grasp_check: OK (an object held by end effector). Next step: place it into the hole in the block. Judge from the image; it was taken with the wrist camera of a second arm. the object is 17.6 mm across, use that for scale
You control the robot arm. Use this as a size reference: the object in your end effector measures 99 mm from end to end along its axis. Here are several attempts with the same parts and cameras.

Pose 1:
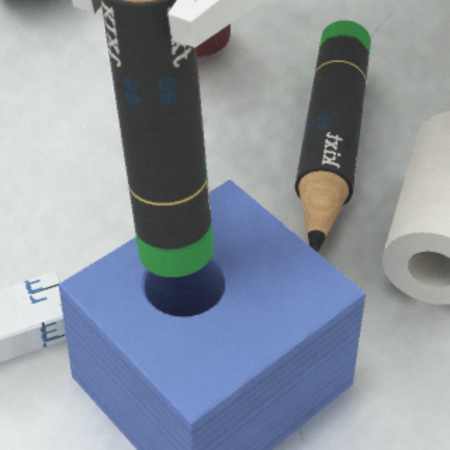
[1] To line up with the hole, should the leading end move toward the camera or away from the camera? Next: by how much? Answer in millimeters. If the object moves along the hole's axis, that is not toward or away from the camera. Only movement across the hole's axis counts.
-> Toward, 1.6 mm

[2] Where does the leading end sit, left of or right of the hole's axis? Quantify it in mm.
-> Left, 1.7 mm

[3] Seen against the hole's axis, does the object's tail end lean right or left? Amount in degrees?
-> Left, 3 degrees

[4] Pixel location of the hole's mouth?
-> x=184, y=282

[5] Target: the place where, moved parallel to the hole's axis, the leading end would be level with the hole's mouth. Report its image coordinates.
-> x=177, y=277

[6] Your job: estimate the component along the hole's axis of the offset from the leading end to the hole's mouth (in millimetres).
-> 9.0 mm

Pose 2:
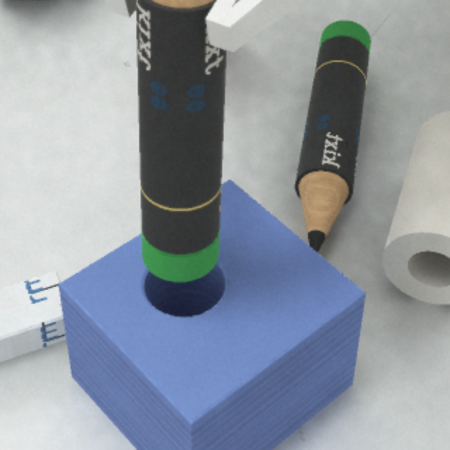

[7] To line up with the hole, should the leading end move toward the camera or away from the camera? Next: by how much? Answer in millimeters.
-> Away, 1.9 mm

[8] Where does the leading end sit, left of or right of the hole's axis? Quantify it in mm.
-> Left, 0.8 mm

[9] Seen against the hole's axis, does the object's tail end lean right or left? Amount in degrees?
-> Right, 1 degree

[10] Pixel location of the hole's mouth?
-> x=184, y=282

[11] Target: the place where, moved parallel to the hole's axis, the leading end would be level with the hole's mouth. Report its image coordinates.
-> x=181, y=288

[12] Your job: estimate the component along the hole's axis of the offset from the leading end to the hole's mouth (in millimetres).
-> 11.9 mm

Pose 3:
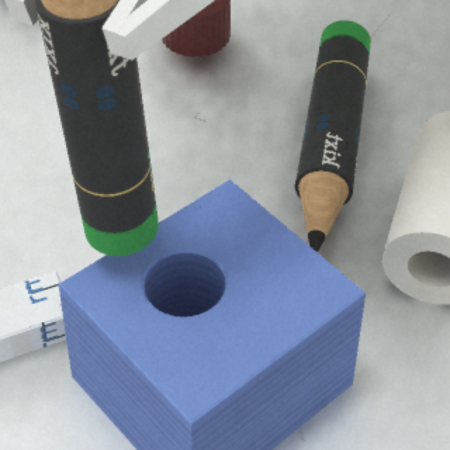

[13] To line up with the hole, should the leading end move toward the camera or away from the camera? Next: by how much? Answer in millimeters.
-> Toward, 10.5 mm

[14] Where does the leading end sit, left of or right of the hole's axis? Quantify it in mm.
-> Left, 14.2 mm

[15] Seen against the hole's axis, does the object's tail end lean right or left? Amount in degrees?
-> Left, 3 degrees

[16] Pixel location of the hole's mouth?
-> x=184, y=282

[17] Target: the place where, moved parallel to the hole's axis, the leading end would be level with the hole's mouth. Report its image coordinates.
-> x=124, y=253

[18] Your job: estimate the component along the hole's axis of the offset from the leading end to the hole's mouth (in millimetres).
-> 8.9 mm

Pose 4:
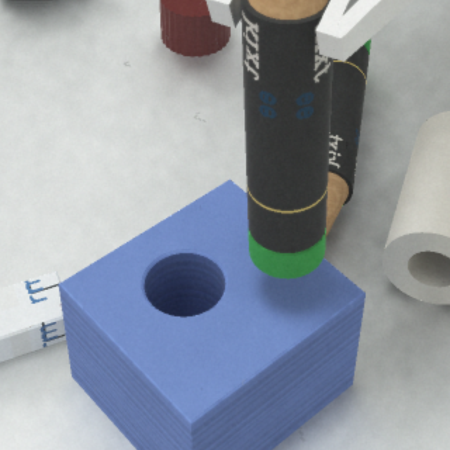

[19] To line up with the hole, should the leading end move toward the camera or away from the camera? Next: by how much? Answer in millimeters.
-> Away, 1.7 mm

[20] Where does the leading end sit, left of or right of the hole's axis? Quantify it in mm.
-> Right, 23.8 mm

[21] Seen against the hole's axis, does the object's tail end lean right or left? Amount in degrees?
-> Left, 2 degrees

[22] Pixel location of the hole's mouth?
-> x=184, y=282

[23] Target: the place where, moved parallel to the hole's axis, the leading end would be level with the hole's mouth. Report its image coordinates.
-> x=284, y=288

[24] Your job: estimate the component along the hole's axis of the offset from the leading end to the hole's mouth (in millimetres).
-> 13.8 mm

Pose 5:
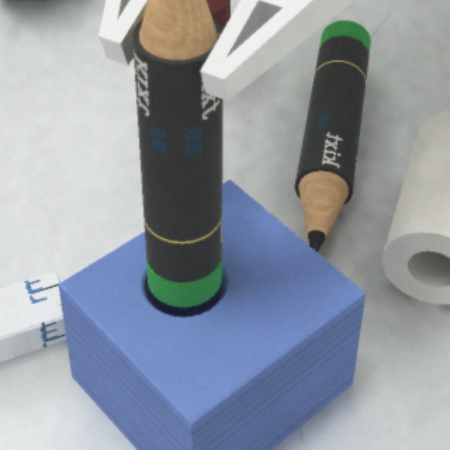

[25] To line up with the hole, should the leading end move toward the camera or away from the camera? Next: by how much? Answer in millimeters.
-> 0.0 mm

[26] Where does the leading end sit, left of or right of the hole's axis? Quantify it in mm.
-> 0.0 mm

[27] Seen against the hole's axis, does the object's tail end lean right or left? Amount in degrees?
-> 0 degrees

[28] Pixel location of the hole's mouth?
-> x=184, y=282

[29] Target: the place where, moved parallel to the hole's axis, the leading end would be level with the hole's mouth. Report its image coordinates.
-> x=184, y=282

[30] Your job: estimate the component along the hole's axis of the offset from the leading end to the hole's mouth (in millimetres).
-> 0.8 mm

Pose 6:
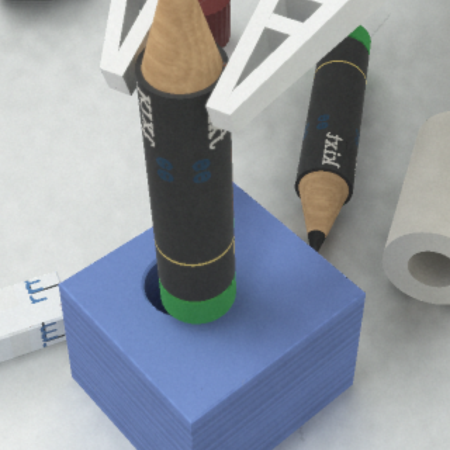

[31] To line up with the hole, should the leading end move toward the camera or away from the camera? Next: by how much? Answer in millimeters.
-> Away, 5.3 mm

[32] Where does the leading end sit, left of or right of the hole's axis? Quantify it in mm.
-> Right, 3.2 mm

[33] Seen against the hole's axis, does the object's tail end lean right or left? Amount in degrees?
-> Left, 2 degrees

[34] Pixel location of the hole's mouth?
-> x=184, y=282

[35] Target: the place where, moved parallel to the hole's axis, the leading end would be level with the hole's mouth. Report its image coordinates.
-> x=198, y=299

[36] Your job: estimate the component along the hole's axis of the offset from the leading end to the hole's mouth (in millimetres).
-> 2.0 mm

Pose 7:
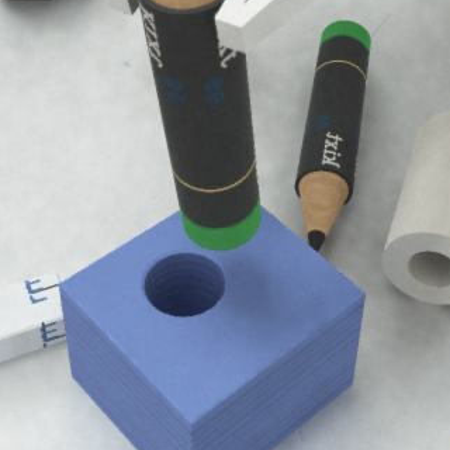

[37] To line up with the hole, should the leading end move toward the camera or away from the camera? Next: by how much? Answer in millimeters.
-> Away, 2.7 mm

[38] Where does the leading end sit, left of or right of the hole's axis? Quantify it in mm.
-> Right, 8.8 mm

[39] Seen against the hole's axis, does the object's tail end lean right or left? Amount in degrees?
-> Left, 5 degrees

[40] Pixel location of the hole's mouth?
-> x=184, y=282

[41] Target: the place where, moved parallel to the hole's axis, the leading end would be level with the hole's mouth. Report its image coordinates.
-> x=221, y=290

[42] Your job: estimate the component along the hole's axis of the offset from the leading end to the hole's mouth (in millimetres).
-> 24.8 mm
